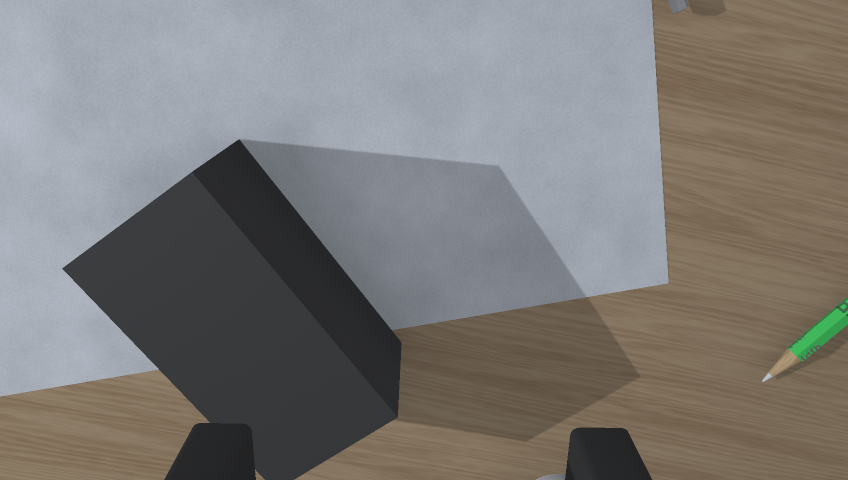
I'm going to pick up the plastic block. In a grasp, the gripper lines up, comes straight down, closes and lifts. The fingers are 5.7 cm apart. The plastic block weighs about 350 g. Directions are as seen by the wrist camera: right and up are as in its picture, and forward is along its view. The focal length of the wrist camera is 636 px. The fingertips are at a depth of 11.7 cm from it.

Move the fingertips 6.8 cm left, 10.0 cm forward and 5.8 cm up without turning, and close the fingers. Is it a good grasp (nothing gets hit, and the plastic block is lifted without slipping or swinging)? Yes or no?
No

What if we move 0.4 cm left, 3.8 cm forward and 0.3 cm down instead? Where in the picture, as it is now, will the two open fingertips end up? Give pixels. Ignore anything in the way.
(282, 426) and (515, 429)

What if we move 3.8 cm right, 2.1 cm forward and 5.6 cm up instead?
(456, 175) and (716, 180)

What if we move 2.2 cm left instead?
(135, 470) and (445, 473)

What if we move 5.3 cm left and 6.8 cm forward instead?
(134, 385) and (331, 388)

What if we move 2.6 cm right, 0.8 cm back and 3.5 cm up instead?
(397, 281) and (728, 285)
